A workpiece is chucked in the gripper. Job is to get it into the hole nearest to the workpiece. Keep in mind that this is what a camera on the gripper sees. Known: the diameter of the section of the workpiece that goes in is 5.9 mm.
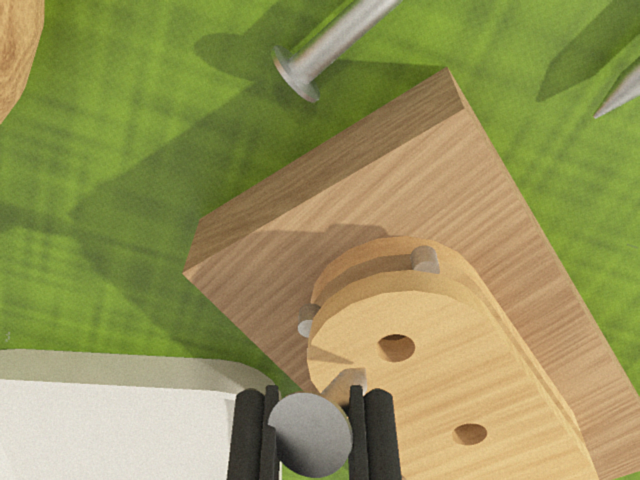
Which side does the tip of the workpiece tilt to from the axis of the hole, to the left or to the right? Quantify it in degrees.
right, 14°
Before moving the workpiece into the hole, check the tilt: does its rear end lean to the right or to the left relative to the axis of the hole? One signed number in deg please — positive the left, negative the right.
14
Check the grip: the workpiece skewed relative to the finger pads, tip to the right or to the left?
right
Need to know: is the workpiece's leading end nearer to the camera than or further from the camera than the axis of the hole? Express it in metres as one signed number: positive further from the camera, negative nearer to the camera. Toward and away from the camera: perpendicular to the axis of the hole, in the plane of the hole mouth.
0.0038
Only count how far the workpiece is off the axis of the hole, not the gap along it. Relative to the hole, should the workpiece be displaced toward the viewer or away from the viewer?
Toward the viewer
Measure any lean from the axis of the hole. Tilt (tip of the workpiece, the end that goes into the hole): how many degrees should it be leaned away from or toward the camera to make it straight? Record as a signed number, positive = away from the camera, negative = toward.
-31°
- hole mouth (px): [395, 348]
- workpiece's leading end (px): [363, 369]
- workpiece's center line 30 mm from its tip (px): [313, 429]
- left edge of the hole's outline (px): [375, 349]
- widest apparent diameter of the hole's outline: 40 px
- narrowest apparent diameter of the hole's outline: 28 px
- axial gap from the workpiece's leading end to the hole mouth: 0.0014 m
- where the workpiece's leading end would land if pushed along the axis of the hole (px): [363, 364]
